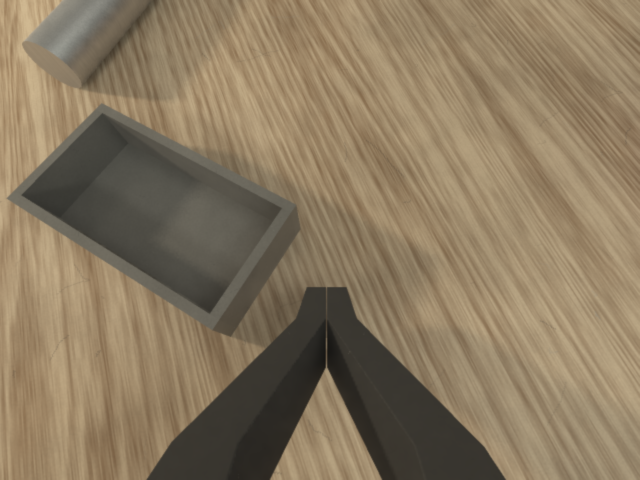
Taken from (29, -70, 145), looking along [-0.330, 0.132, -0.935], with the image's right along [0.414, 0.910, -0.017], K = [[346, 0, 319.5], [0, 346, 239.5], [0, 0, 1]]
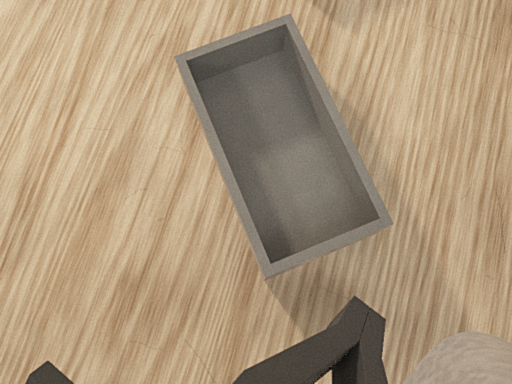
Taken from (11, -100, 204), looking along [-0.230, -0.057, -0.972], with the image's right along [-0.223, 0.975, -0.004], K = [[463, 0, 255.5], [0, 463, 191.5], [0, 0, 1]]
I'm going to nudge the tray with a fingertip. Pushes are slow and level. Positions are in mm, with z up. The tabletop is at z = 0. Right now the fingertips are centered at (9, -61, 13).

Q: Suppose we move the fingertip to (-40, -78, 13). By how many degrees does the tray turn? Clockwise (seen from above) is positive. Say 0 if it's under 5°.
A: -15

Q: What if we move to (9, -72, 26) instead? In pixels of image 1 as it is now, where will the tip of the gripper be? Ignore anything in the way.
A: (295, 317)

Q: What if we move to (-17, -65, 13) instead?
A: (289, 254)

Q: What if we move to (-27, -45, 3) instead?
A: (324, 225)

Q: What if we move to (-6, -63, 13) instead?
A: (305, 275)

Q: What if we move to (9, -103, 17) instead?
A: (218, 357)
